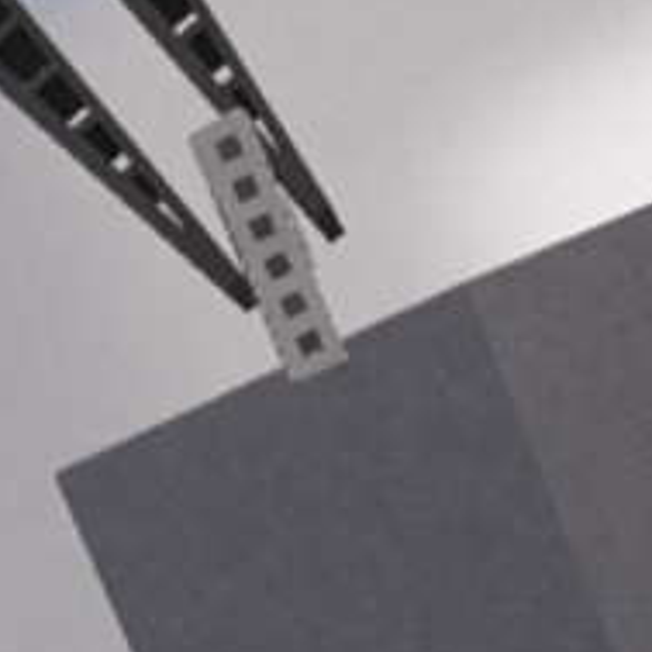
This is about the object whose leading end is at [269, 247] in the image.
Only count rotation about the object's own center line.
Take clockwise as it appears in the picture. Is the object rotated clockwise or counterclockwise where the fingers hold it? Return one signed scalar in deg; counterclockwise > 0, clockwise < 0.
-15
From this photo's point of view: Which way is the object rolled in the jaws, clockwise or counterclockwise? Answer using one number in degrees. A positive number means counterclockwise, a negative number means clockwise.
-15
